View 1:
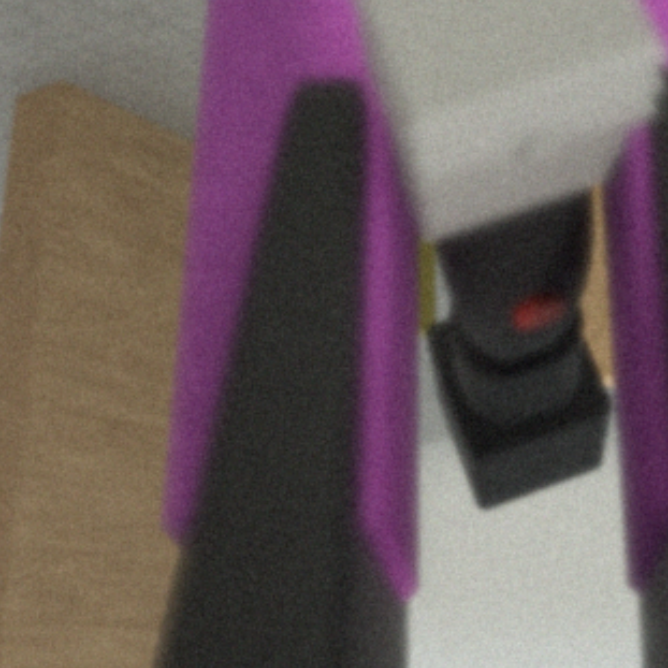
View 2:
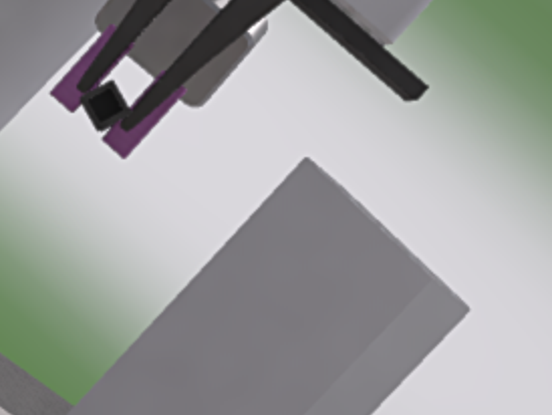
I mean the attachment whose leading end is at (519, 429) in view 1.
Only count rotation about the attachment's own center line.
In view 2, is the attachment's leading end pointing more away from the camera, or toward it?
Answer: Toward
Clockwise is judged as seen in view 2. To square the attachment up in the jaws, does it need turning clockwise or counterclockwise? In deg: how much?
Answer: 19° counterclockwise
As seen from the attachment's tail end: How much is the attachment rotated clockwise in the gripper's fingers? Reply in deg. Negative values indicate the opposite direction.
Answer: -19
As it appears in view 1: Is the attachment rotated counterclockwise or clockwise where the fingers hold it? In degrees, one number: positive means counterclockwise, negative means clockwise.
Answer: +19
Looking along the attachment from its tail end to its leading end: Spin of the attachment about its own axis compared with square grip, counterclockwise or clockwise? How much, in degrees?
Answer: 19° counterclockwise
